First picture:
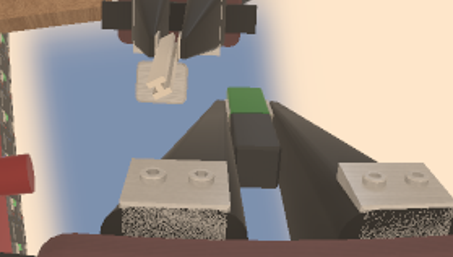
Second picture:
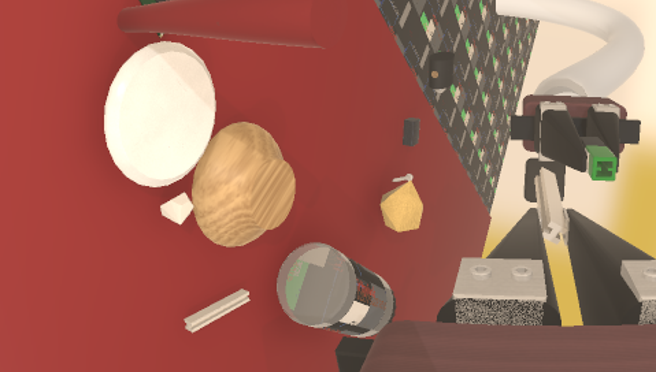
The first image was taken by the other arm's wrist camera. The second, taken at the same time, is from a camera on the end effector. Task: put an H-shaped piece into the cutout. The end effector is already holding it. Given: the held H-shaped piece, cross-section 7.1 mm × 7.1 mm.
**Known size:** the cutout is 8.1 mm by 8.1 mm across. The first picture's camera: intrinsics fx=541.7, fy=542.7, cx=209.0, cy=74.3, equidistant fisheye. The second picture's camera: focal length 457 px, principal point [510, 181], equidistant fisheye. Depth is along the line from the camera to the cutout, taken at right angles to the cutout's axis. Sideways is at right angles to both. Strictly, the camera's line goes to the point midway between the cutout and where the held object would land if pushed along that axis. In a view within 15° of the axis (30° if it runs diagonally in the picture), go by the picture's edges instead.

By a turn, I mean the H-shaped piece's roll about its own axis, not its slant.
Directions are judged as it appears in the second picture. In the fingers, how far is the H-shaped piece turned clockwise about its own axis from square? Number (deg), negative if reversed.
28
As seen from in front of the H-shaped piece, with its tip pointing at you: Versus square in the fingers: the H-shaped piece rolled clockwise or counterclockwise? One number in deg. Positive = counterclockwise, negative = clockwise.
28
